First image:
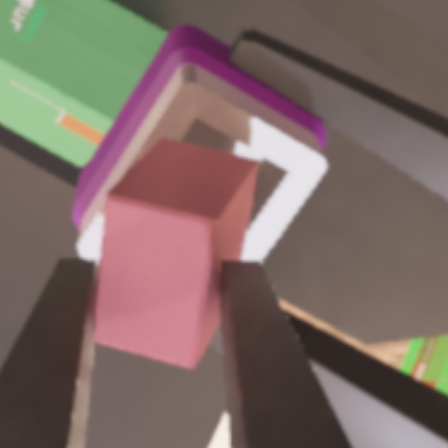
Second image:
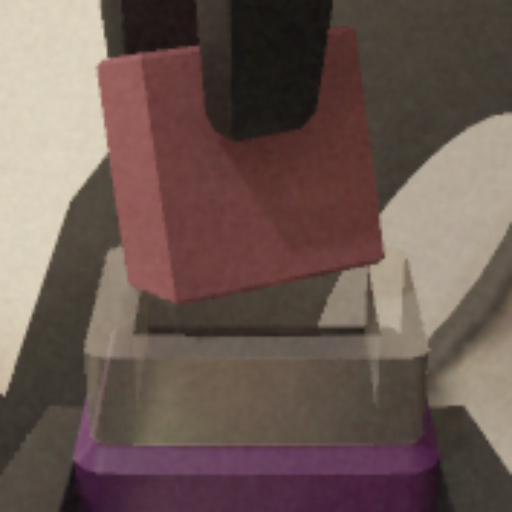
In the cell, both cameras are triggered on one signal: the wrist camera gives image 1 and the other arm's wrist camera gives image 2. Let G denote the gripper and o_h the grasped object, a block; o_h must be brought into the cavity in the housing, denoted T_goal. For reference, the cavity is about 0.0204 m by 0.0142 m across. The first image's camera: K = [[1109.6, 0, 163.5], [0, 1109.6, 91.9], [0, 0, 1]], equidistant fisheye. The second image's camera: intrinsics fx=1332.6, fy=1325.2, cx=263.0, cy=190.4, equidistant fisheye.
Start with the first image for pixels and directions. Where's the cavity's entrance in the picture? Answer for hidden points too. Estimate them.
(200, 208)
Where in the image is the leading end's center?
(200, 215)
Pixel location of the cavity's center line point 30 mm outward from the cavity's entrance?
(208, 326)
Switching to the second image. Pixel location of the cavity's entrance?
(256, 297)
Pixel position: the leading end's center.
(254, 276)
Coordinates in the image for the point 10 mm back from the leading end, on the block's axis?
(238, 163)
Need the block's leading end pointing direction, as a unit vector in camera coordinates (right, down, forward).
[0.14, 0.98, 0.11]
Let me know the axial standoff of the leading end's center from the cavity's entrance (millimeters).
2.0
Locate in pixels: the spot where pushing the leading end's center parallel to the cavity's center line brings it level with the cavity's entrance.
(254, 297)
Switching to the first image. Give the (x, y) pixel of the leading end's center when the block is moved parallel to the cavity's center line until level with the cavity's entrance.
(199, 209)
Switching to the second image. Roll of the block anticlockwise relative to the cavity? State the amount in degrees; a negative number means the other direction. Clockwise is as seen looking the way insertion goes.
24
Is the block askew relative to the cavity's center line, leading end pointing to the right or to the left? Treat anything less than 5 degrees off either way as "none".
Right
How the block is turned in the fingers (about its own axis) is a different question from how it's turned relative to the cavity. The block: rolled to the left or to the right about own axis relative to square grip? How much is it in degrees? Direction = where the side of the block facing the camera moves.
6 degrees left
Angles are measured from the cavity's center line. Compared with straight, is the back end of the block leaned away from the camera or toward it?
Away from the camera
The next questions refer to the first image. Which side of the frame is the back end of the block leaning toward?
Left
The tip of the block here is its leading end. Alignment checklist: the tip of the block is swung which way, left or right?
right
